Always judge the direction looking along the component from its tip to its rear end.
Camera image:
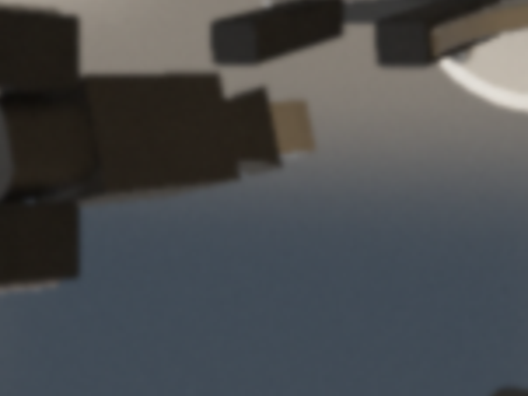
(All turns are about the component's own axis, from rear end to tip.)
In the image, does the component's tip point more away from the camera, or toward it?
away
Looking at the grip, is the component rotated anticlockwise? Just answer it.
no
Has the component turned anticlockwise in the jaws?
no
